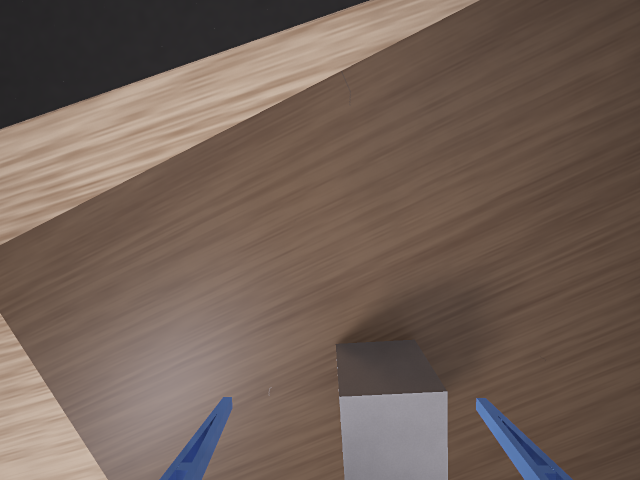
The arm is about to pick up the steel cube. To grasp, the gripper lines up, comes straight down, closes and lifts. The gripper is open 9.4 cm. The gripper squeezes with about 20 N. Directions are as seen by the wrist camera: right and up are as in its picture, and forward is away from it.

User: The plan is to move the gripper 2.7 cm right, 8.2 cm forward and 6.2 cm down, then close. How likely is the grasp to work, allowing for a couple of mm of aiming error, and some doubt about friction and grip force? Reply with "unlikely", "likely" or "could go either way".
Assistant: could go either way

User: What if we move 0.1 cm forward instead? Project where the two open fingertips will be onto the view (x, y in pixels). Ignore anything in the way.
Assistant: [233, 400] and [474, 401]
